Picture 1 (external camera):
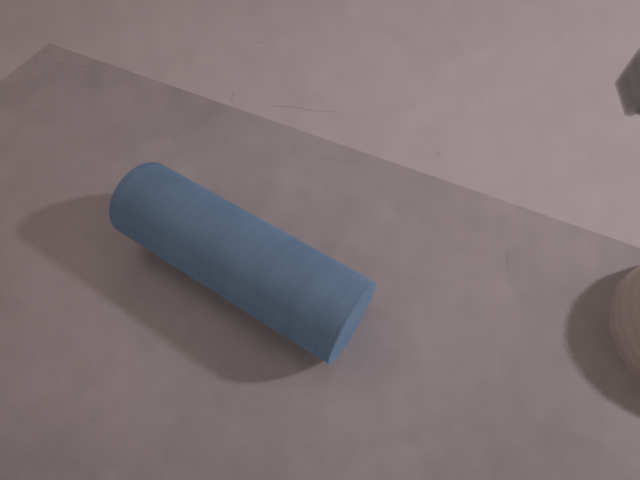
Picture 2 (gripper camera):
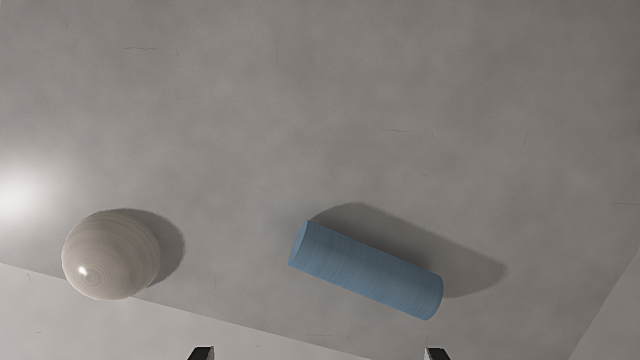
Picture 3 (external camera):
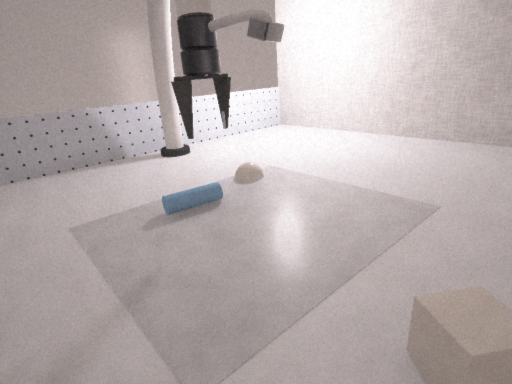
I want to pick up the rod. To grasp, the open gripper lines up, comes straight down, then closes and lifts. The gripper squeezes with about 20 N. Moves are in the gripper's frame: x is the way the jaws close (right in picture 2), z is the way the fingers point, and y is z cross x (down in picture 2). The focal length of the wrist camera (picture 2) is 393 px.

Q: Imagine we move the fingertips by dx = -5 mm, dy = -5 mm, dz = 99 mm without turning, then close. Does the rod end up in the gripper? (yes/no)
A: no
